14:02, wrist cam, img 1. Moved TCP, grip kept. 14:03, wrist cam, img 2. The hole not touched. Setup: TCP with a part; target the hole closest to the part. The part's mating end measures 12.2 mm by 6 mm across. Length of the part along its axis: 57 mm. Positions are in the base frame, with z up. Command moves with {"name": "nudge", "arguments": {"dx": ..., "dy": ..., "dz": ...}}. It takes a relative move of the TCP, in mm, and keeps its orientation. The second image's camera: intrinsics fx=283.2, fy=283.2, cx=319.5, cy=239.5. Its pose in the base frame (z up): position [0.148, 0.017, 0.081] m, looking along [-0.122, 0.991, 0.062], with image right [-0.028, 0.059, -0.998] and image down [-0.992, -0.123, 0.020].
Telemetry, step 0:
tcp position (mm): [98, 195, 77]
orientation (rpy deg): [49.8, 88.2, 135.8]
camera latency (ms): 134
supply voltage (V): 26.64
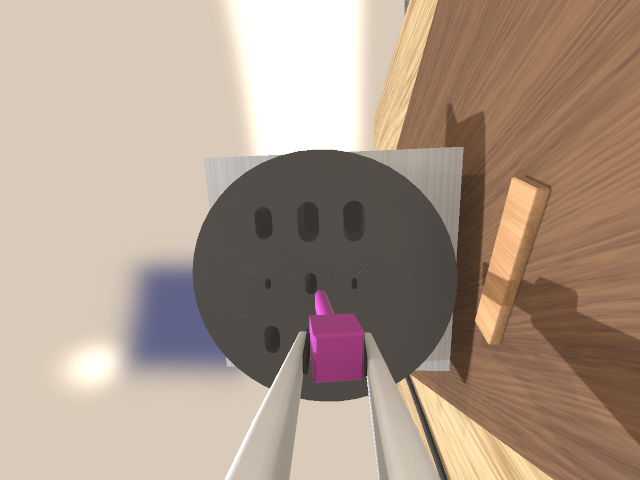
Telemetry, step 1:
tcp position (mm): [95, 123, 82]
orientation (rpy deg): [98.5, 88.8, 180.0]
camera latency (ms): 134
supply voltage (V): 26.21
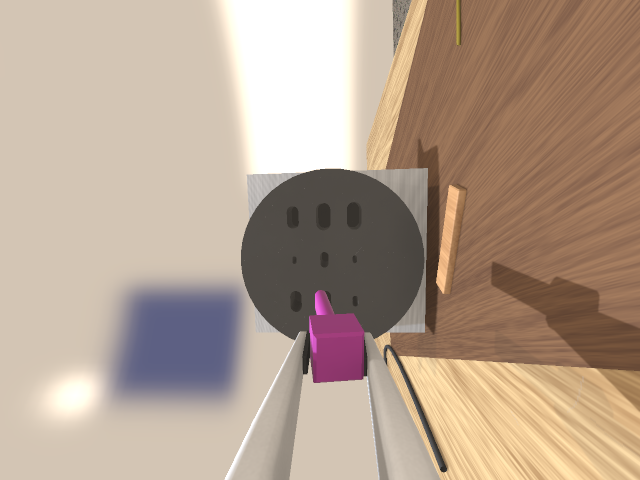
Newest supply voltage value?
26.21 V

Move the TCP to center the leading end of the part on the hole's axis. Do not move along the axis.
{"name": "nudge", "arguments": {"dx": 6, "dy": 0, "dz": 1}}

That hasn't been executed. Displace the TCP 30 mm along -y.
{"name": "nudge", "arguments": {"dx": 0, "dy": -30, "dz": 0}}

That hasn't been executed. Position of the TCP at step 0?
[98, 195, 77]
